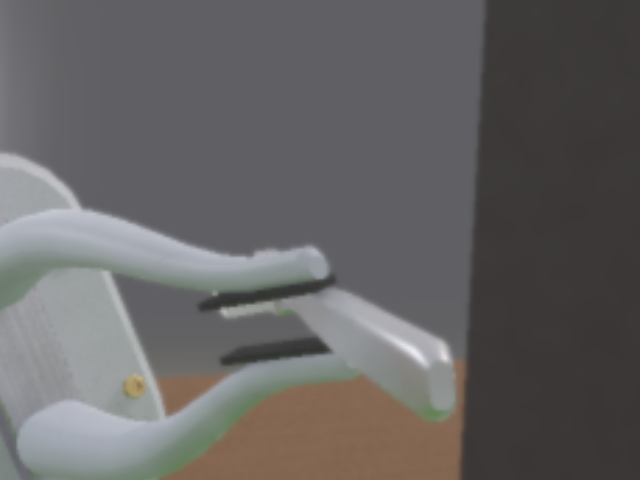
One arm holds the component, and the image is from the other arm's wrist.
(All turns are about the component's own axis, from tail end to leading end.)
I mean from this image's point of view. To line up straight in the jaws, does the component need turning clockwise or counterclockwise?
counterclockwise

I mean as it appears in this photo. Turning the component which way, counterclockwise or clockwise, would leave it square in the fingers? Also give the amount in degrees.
counterclockwise, 14°

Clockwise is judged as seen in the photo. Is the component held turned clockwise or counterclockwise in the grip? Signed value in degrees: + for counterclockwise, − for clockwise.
-14

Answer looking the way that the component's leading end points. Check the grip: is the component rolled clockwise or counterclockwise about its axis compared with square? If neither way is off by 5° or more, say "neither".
counterclockwise
